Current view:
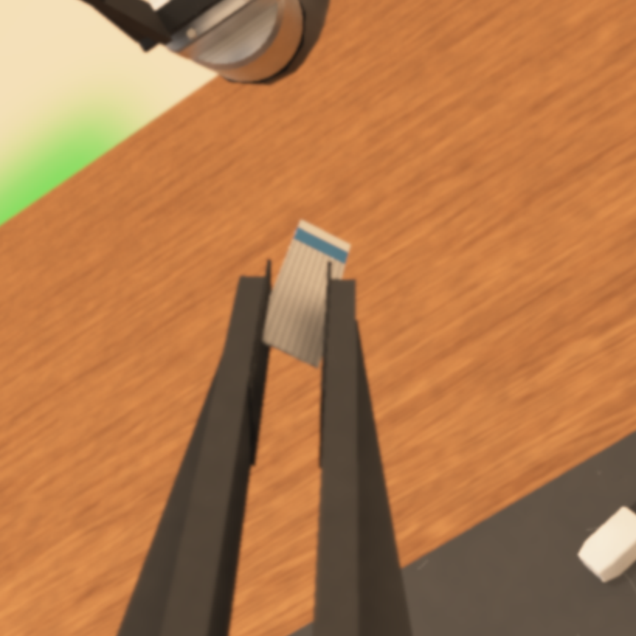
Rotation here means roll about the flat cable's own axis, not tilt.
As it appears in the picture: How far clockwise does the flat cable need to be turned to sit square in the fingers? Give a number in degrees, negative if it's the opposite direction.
-25
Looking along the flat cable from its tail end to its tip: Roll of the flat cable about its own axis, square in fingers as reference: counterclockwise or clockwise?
clockwise
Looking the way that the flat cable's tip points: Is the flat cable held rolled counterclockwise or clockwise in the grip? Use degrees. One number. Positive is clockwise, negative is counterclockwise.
25
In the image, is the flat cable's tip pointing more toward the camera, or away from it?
away
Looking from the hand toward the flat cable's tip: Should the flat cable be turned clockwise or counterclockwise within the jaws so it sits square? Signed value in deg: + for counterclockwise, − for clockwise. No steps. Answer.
25
